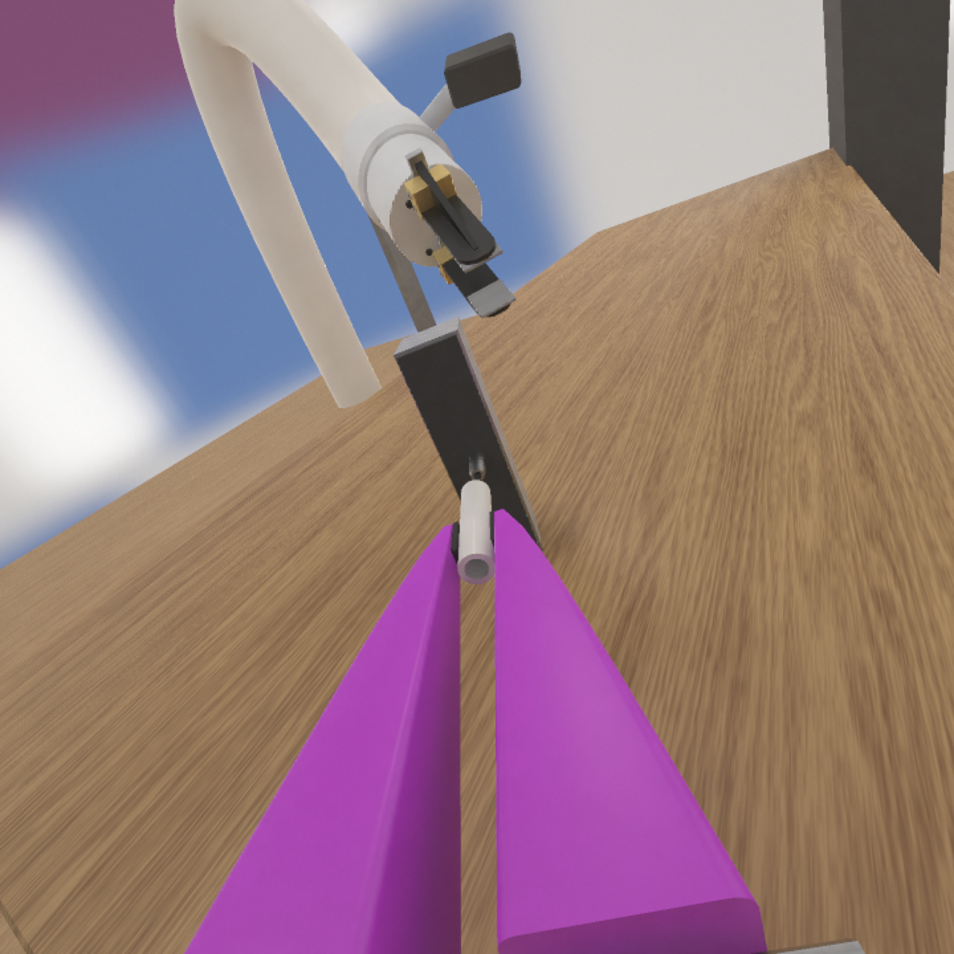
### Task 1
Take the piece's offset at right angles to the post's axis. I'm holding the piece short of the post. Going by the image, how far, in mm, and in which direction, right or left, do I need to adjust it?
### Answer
1.0 mm, right
